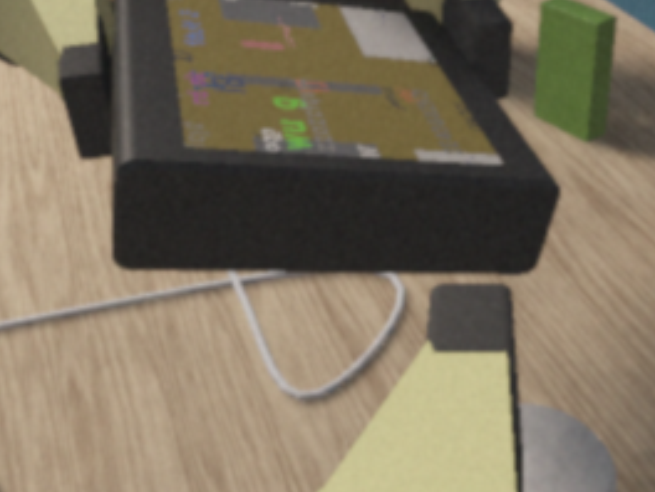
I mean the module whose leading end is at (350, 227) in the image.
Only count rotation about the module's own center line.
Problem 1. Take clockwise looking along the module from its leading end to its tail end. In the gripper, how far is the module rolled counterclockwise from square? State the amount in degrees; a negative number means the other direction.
-14
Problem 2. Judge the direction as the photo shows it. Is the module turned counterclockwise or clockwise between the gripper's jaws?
Clockwise
